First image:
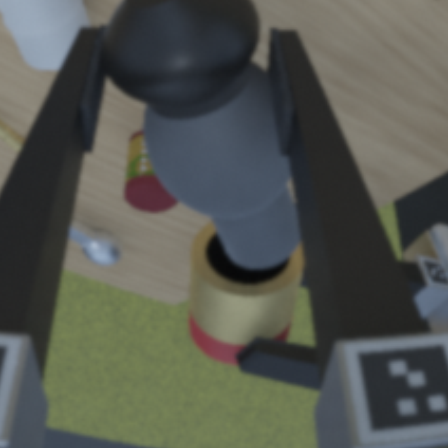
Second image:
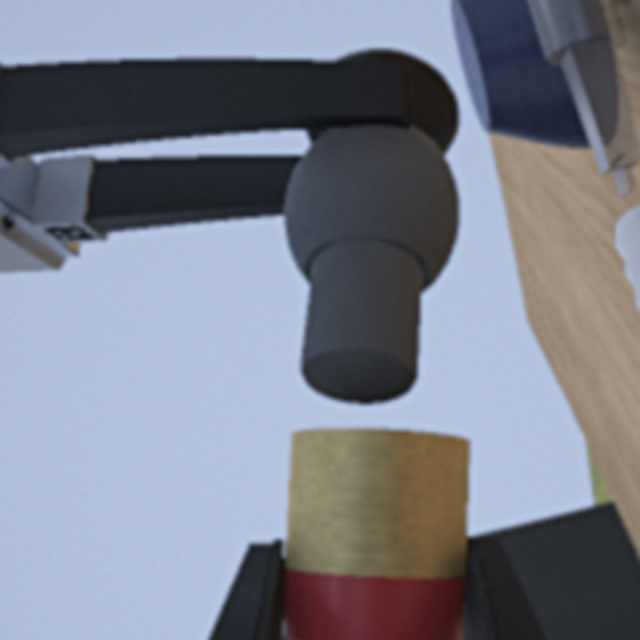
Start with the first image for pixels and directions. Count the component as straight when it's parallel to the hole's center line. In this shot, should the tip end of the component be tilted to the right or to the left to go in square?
It should be tilted to the left.

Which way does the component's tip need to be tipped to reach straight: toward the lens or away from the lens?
Toward the lens, by 4°.

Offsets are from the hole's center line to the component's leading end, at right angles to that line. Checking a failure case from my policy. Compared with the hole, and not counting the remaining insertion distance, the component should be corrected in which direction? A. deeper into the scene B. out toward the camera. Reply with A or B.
A

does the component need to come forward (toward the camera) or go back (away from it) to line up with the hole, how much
back, 4 mm

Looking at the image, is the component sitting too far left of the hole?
No

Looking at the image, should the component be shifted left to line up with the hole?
Yes
